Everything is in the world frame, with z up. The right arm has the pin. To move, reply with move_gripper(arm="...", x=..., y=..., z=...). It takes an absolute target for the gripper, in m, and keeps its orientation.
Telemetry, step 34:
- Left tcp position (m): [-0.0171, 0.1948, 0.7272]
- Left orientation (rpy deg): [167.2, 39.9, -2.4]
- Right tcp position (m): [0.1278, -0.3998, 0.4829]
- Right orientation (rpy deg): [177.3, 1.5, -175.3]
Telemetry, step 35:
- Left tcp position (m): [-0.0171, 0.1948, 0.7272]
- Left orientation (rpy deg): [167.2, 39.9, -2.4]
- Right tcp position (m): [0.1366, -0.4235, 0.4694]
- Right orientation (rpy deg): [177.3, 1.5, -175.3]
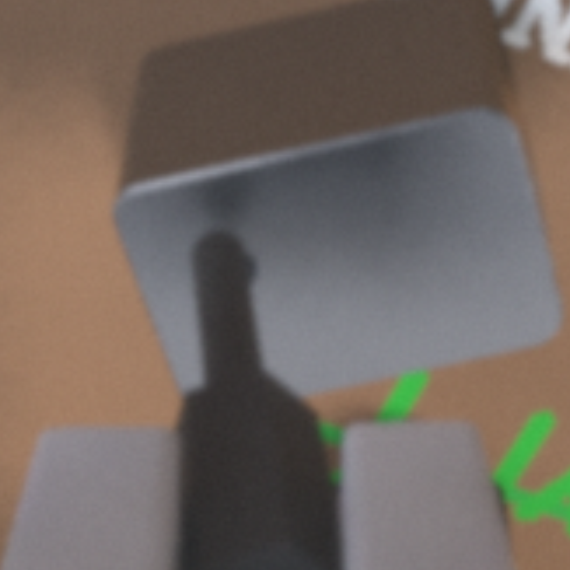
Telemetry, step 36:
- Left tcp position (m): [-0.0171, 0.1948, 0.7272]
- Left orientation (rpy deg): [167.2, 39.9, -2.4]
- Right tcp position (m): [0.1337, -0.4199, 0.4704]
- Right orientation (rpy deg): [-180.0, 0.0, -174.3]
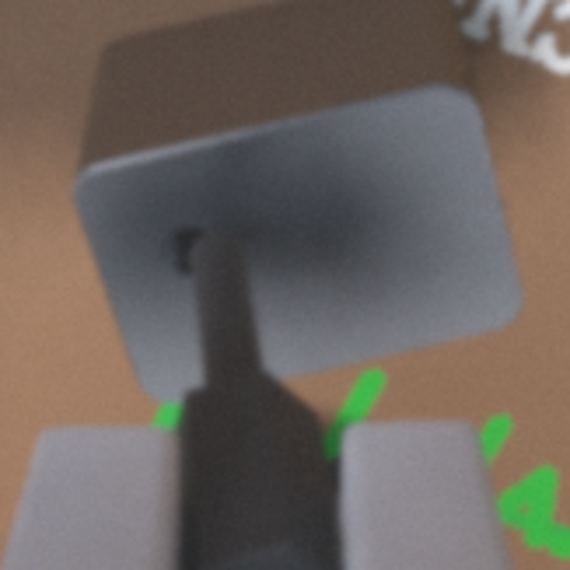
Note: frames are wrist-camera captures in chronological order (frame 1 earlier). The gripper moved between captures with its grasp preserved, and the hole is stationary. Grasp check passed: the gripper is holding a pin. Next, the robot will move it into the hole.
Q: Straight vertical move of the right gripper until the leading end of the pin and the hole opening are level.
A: move_gripper(arm="right", x=0.1337, y=-0.4199, z=0.4660)
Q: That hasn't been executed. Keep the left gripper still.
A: move_gripper(arm="left", x=-0.0171, y=0.1948, z=0.7272)
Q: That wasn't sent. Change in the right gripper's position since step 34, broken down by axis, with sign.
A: [0.0059, -0.0201, -0.0125]
